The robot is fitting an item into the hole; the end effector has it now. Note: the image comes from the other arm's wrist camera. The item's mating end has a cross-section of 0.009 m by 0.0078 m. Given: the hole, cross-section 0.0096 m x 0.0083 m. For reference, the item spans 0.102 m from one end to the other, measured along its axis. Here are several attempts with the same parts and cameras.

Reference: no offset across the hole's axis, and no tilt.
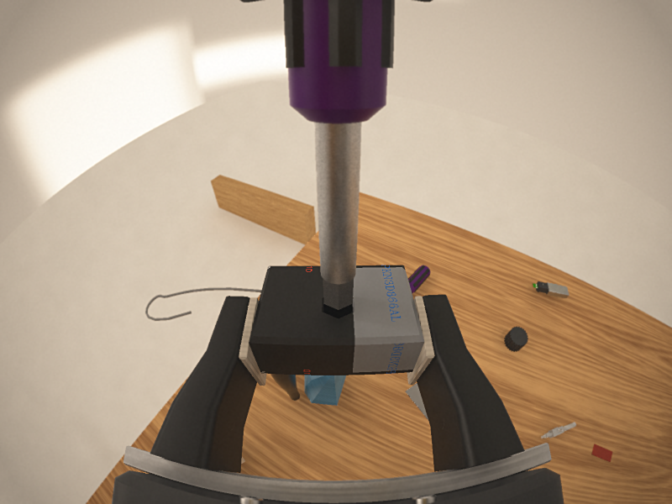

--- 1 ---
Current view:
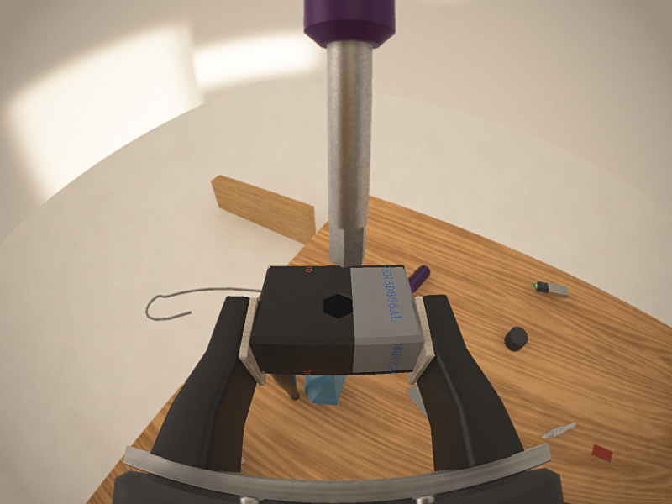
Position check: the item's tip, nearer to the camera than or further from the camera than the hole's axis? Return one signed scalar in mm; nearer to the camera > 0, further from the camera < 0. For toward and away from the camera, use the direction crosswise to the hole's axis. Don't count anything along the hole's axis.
+1.1
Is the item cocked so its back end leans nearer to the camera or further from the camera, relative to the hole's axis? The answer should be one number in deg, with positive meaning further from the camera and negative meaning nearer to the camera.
+8
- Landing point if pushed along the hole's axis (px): [346, 307]
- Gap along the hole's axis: 17.2 mm

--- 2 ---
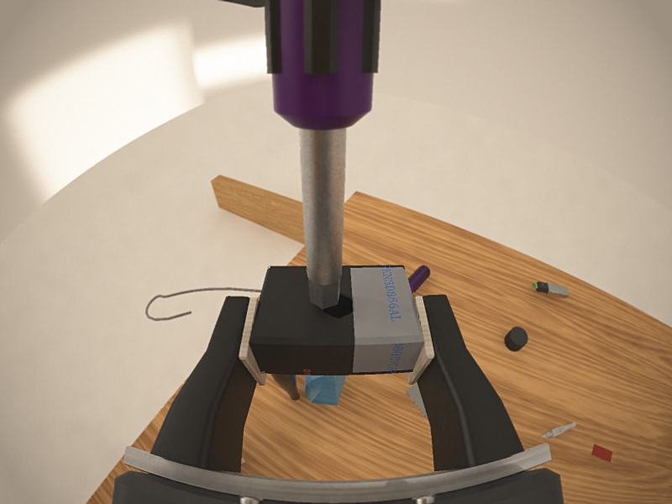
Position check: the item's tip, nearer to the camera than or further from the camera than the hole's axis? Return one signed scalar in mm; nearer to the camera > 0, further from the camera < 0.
-1.1
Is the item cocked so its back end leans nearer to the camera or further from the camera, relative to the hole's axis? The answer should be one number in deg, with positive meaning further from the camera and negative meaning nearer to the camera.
-2
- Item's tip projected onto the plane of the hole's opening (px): [325, 302]
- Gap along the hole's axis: 1.7 mm

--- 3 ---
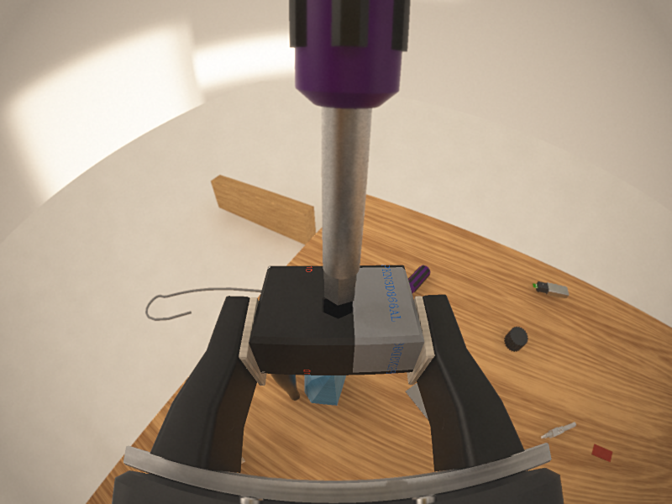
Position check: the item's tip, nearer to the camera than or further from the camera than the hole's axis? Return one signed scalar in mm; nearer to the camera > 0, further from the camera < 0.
+1.3
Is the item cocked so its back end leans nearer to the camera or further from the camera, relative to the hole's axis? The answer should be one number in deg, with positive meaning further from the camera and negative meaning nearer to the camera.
-2
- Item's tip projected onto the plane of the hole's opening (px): [340, 308]
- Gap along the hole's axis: 5.6 mm

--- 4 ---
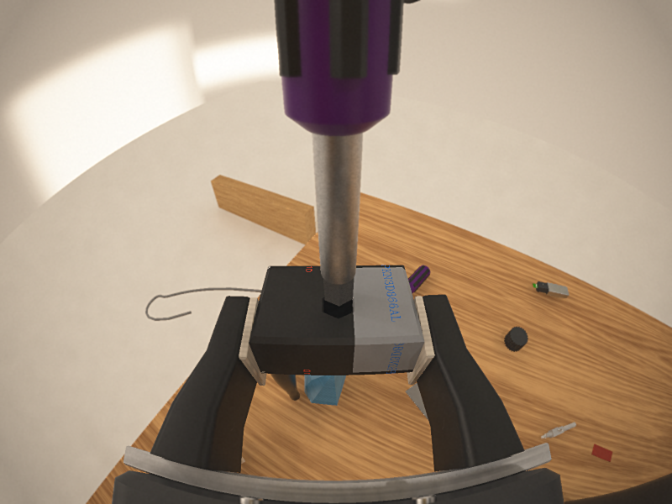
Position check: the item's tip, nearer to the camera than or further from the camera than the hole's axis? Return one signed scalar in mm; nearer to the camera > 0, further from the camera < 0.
-1.8
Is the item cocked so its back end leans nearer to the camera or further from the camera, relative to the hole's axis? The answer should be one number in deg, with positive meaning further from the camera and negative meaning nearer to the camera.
-8
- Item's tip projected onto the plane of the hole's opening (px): [338, 300]
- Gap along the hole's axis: 2.5 mm

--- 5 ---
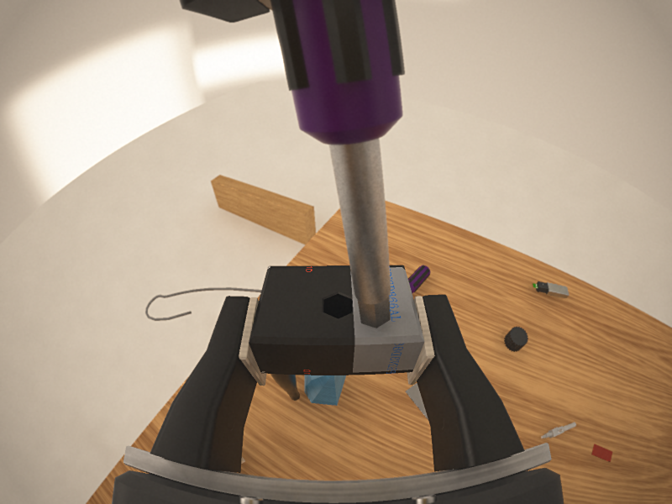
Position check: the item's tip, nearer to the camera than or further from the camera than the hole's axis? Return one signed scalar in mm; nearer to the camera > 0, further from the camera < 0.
+4.1
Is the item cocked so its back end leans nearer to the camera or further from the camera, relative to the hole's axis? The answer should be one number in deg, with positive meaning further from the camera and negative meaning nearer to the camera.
-1
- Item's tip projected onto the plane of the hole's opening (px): [374, 318]
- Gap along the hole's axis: 0.7 mm
